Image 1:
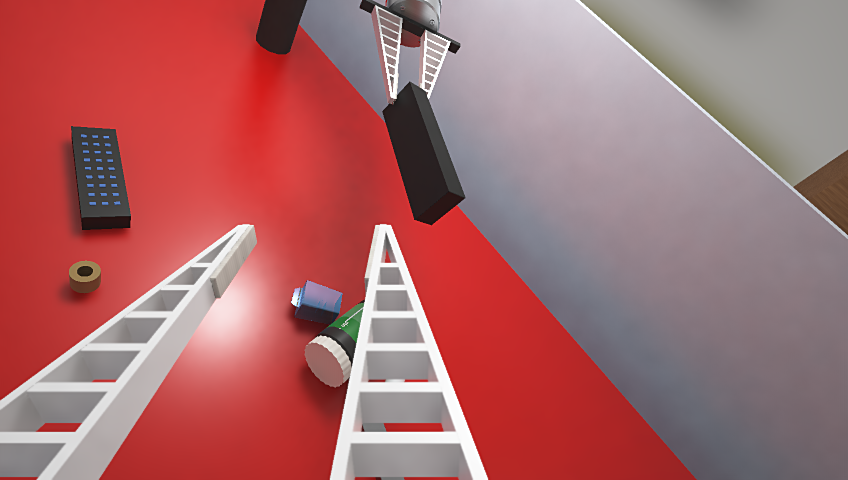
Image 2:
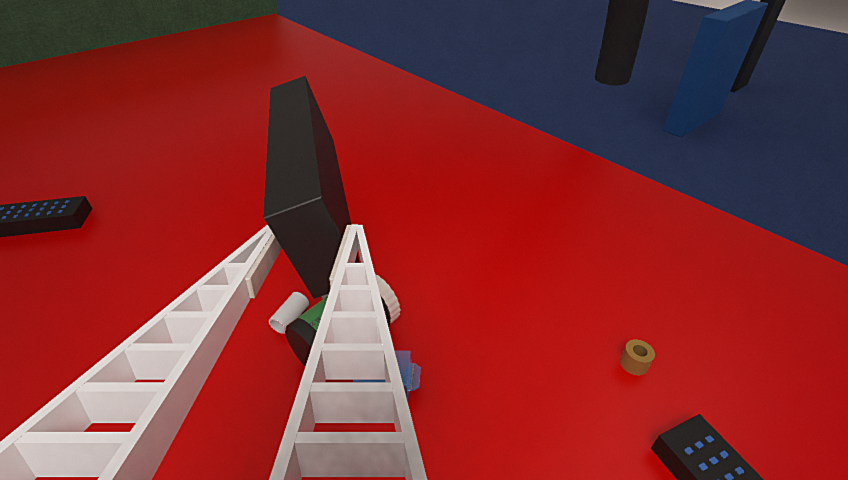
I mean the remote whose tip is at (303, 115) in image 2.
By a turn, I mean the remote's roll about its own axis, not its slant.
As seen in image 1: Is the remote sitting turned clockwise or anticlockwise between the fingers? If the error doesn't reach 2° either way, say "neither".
Clockwise

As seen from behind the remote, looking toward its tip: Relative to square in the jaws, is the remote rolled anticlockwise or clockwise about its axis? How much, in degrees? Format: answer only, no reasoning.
Anticlockwise, 15.1°

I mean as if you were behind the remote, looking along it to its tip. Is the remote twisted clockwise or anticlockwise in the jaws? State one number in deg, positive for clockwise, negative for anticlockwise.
-15.1

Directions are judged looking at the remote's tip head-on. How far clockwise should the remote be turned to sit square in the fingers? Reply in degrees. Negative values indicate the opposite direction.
-15.1

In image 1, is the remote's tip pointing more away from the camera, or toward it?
Toward
